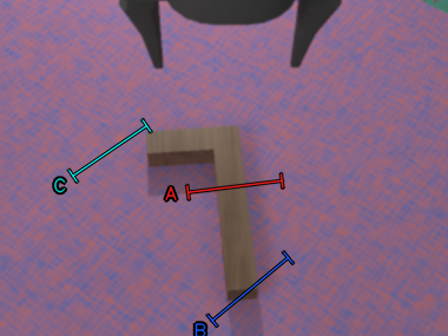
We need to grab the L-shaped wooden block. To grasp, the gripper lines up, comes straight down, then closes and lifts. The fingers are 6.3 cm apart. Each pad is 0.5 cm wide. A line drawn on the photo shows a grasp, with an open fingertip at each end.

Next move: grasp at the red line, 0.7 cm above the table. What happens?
It's held firmly, and lifts cleanly.
